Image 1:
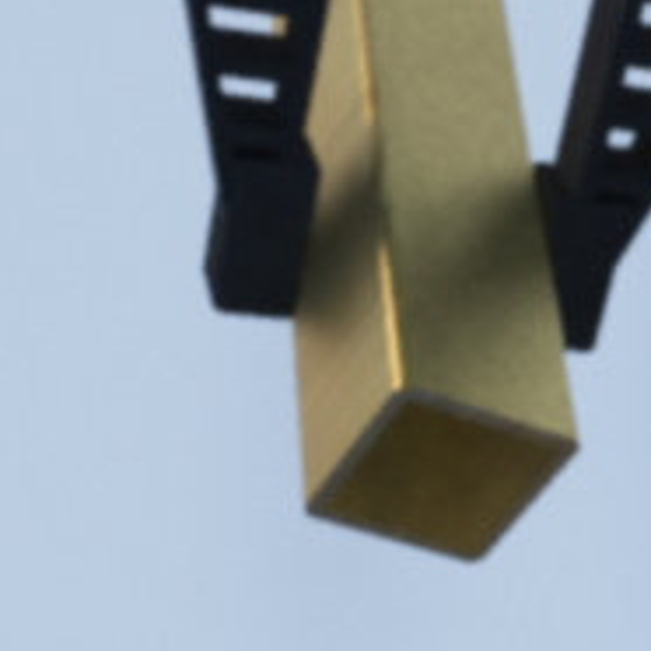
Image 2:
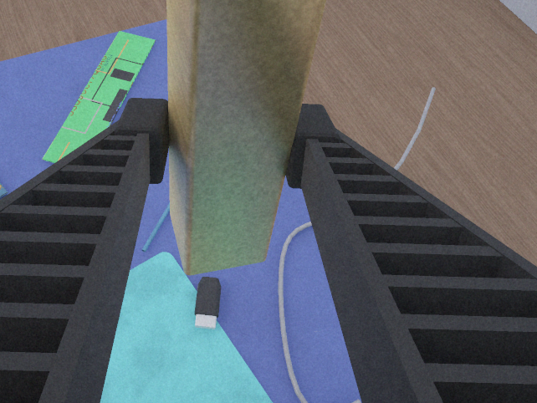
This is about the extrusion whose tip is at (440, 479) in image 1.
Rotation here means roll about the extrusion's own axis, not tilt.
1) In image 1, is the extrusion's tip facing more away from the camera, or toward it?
Toward
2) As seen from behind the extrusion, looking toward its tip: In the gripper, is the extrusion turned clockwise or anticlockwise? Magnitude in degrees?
14.8° anticlockwise
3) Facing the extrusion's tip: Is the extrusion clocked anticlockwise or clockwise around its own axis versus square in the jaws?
Clockwise
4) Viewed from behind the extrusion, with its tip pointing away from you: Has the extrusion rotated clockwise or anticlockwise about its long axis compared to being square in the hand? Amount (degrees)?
14.8° anticlockwise
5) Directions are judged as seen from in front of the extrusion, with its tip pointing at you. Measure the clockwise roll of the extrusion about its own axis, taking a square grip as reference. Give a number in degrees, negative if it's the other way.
+14.8
